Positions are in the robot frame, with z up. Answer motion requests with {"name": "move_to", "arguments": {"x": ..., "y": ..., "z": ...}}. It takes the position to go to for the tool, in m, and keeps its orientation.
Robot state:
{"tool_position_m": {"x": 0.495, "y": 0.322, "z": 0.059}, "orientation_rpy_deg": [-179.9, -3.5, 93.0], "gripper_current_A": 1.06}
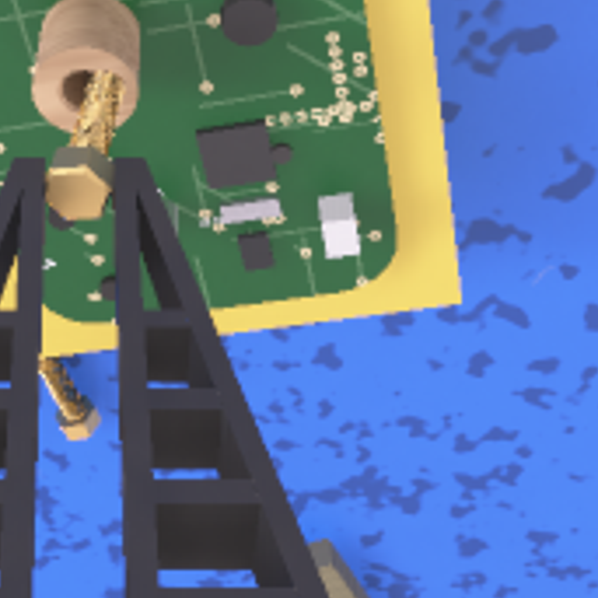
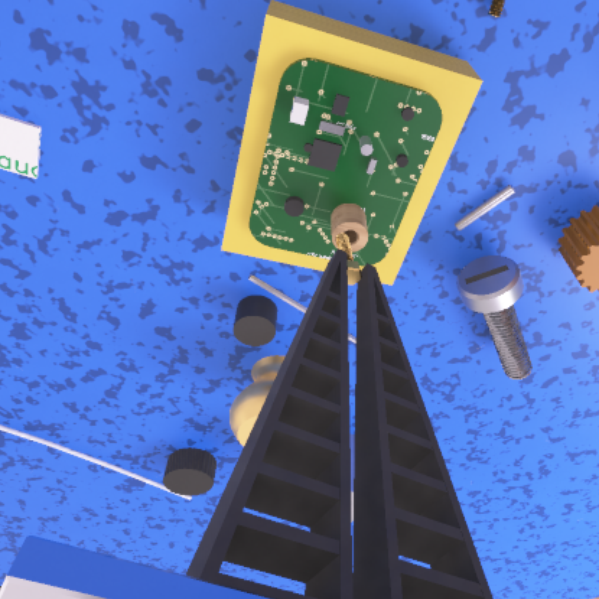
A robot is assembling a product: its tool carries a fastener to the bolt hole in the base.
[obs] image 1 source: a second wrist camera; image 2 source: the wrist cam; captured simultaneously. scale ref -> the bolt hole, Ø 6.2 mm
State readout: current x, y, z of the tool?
{"x": 0.495, "y": 0.322, "z": 0.059}
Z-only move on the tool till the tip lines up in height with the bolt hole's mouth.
{"name": "move_to", "arguments": {"x": 0.495, "y": 0.322, "z": 0.059}}
